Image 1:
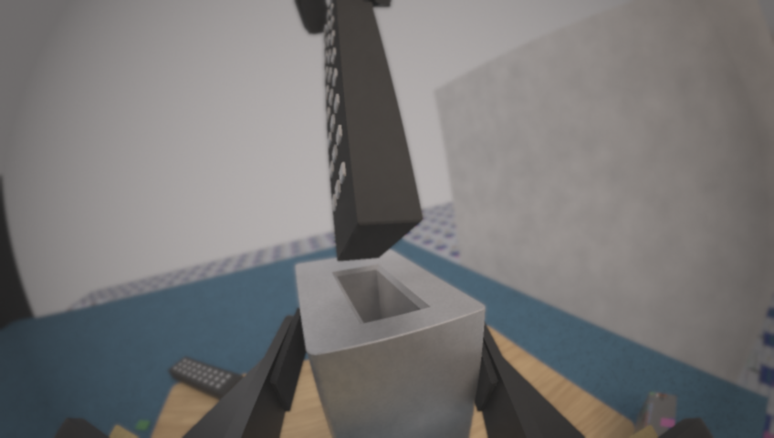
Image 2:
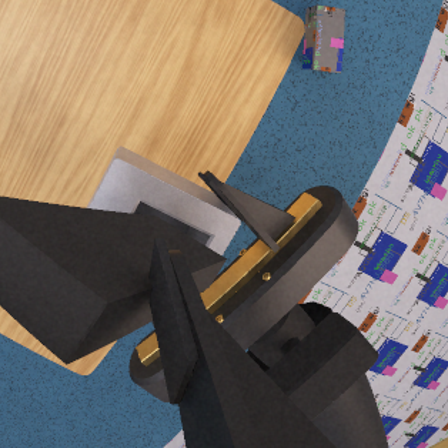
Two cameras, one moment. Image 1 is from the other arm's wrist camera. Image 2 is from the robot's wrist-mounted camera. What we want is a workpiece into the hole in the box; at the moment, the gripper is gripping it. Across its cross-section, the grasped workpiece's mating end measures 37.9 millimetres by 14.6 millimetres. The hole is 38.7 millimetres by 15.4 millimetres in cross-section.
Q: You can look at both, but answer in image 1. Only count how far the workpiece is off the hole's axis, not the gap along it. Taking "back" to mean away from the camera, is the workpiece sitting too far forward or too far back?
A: too far forward

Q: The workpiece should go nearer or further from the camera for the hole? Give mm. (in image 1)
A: Further, 7 mm.

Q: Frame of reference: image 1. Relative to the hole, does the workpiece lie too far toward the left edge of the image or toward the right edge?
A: It lies too far toward the right edge.

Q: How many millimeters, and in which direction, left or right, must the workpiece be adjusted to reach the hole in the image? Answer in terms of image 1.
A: 1 mm, left

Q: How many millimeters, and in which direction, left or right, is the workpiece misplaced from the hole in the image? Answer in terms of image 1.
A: 1 mm, right

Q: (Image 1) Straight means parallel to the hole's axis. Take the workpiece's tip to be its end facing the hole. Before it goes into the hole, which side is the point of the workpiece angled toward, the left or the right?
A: It's angled toward the right.

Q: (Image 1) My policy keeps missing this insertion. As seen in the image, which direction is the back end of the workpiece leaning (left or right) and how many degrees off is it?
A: Left, 2 degrees

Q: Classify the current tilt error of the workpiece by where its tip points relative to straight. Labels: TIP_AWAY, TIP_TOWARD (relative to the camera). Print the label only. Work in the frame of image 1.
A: TIP_TOWARD

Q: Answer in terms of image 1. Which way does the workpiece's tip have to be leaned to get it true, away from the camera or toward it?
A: Away
